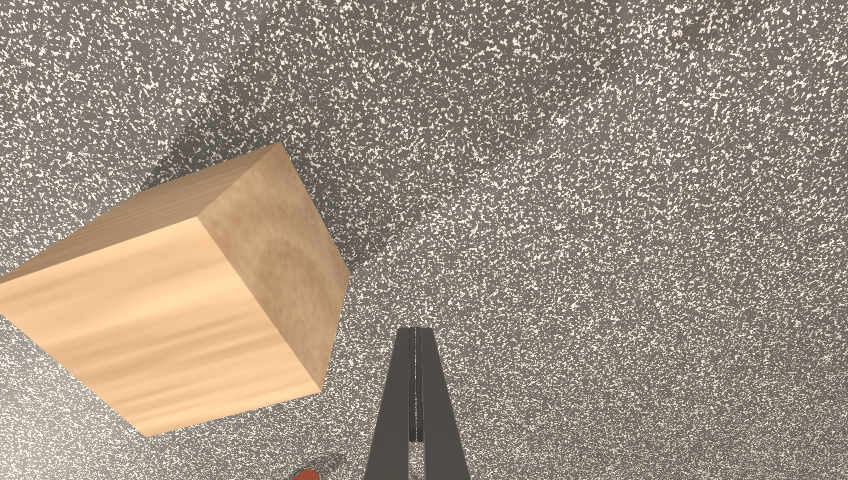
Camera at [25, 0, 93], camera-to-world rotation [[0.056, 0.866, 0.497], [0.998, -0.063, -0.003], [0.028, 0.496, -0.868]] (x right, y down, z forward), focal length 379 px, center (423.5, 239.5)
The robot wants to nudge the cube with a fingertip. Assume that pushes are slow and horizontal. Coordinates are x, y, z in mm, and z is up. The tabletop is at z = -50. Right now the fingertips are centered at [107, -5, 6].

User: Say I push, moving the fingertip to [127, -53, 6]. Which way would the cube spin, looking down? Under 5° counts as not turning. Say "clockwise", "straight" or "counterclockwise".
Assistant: clockwise

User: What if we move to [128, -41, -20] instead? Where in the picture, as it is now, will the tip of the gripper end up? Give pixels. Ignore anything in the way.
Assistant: [328, 330]

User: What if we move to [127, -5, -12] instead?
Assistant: [418, 337]

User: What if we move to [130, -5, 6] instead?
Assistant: [420, 382]
